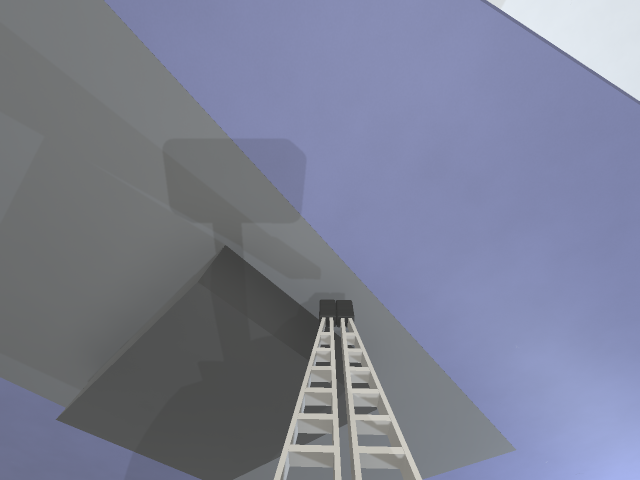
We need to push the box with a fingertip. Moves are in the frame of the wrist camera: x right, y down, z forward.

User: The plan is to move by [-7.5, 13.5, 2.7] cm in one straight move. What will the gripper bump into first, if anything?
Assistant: The box

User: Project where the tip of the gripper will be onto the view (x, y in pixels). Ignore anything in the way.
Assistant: [231, 478]
